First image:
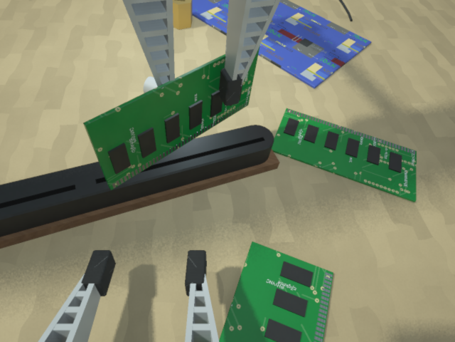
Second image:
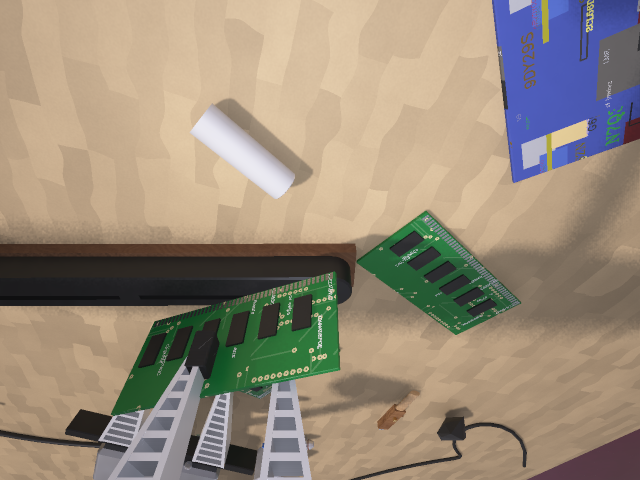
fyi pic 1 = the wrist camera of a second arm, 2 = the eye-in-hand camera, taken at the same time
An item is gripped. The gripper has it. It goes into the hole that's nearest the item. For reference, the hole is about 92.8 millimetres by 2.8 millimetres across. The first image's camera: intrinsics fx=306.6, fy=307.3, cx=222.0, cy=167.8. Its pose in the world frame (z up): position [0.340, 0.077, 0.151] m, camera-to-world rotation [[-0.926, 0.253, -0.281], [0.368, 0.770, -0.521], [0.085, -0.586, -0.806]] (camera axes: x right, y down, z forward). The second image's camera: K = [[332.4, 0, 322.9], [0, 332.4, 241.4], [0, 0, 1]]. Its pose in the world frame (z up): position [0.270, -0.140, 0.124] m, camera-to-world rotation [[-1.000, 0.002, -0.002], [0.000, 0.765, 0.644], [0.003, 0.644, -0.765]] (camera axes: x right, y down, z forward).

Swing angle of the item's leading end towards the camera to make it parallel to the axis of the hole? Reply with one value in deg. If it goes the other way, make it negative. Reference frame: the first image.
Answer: -0.1
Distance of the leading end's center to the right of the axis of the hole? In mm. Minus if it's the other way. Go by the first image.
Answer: 0.6
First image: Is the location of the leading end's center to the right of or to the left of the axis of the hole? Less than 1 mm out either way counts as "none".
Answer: none
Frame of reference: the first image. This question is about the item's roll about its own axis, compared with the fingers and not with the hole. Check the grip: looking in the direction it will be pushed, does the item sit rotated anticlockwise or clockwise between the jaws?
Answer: It sits rotated anticlockwise between the jaws.
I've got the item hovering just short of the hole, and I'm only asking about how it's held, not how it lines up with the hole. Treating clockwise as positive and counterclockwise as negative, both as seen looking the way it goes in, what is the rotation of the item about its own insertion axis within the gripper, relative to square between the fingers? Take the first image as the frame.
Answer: -21.5°
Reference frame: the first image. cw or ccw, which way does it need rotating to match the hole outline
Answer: cw
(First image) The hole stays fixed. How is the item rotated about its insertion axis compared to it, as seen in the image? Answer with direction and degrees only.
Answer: counterclockwise 21.5 degrees
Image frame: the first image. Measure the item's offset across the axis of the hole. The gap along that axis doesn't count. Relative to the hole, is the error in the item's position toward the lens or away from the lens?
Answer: Away from the lens
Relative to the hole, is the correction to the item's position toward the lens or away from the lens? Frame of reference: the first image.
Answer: Toward the lens
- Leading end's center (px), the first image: (187, 141)
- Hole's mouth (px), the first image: (186, 158)
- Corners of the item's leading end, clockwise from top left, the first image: (113, 185), (243, 105), (245, 107), (115, 187)
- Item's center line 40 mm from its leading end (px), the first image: (186, 79)
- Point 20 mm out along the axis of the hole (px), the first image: (186, 132)
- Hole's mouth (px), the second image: (238, 297)
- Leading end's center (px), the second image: (239, 298)
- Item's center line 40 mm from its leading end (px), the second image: (217, 386)
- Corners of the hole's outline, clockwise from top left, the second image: (141, 295), (334, 295), (334, 299), (143, 299)
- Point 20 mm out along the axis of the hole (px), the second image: (229, 333)
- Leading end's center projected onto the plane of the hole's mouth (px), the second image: (241, 288)
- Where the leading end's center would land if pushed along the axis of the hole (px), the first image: (187, 148)
